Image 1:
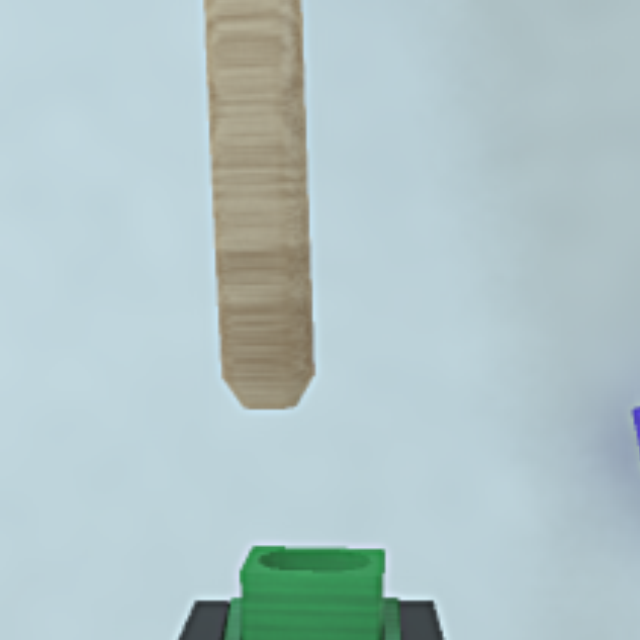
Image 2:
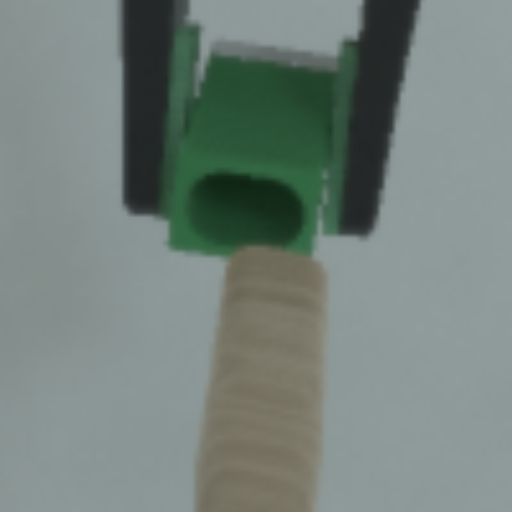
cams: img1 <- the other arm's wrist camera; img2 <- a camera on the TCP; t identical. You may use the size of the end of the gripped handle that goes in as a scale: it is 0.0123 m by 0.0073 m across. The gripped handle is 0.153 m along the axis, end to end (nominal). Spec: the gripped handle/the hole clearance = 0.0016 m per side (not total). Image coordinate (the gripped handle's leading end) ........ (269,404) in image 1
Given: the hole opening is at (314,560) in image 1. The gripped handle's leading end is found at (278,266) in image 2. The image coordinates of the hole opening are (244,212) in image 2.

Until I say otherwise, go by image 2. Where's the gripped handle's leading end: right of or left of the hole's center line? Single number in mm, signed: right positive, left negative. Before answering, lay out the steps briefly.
Leading end at (278,266), hole at (244,212)
Gap along the axis ≈ 22.0 mm
Pushed straight in, it lands at (292,191)
Its miss has a component of 42.1 px right
Scale that way ≈ 7.83 px/mm
Offset = 42.1 / 7.83 = 5.4 mm
Answer: 5.4
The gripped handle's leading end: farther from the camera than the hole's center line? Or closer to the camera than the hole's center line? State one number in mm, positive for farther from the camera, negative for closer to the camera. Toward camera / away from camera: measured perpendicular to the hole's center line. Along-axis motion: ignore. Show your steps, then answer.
Image 2: leading end at (278,266), hole at (244,212)
Image 1: leading end at (269,404), hole at (314,560)
Let g be the gap along the axis, d the offset away from image 2's camera, and s the offset to the right in image 2
s ≈ 5.4 mm
In image 2 it looks 5.5 mm out along the axis: 0.42 g + 0.91 d - 0.02 s = 5.5
In image 1 it looks 20.3 mm out along the axis: 0.96 g + 0.26 d + 0.04 s = 20.3
Solving: g = 22.0 mm, d = -4.0 mm
Answer: -4.0
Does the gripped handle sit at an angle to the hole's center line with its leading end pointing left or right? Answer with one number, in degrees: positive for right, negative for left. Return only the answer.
-2
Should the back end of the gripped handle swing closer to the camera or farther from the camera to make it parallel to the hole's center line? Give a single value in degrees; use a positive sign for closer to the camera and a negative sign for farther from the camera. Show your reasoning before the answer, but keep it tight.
If it were straight, the gripped handle would be seen about 26° from end-on
It's seen about 21° from end-on
Its back end leans 26 - 21 = 5° closer to the camera, so its leading end points farther from the camera
Answer: -5
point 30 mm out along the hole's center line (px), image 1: (315,341)
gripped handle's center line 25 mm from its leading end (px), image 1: (261,215)
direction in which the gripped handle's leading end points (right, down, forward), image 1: [0.03, 0.93, 0.36]
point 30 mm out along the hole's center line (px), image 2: (220,318)
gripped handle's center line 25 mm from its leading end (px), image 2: (270,347)
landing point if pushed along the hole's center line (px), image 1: (270,567)
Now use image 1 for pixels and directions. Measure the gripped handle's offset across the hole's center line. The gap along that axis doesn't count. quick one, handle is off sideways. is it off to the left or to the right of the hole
to the left
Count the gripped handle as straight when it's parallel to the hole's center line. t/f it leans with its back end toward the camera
true
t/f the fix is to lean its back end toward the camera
false
